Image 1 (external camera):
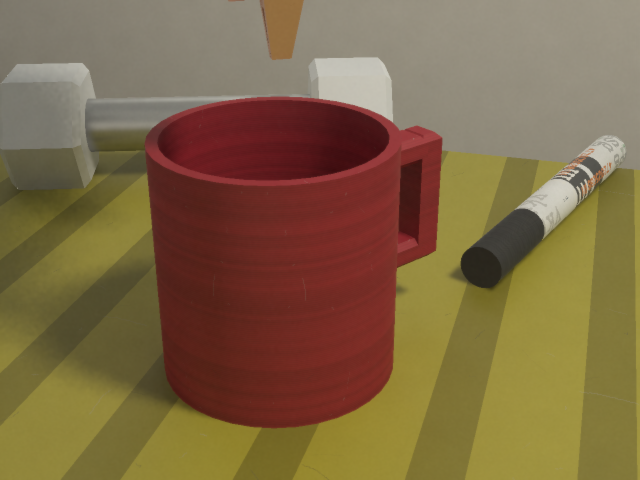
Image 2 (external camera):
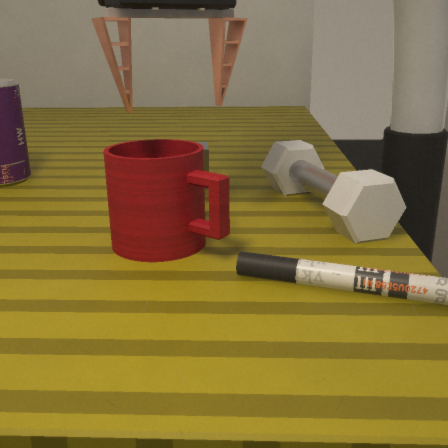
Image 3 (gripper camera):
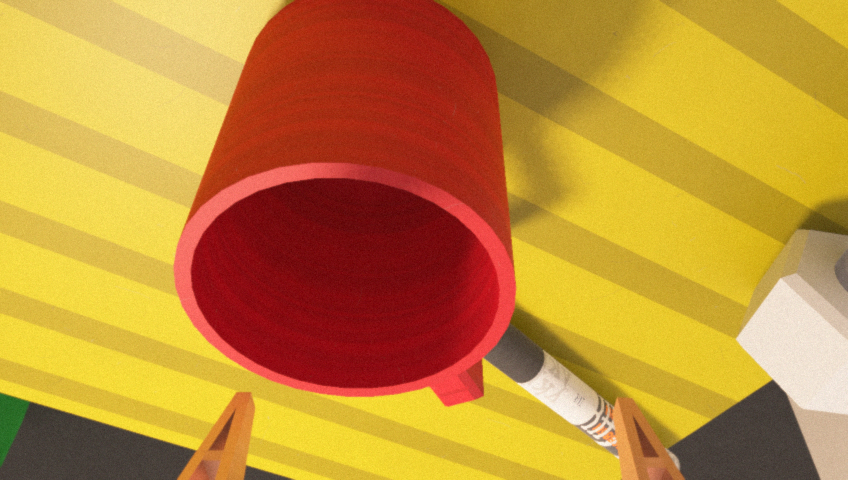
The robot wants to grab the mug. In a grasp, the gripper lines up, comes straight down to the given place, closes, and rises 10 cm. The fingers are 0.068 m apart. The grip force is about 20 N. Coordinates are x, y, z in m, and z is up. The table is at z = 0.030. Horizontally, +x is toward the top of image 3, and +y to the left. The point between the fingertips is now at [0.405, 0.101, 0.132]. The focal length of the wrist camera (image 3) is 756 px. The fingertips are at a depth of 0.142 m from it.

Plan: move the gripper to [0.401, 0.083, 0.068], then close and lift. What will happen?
It's held firmly, and lifts cleanly.
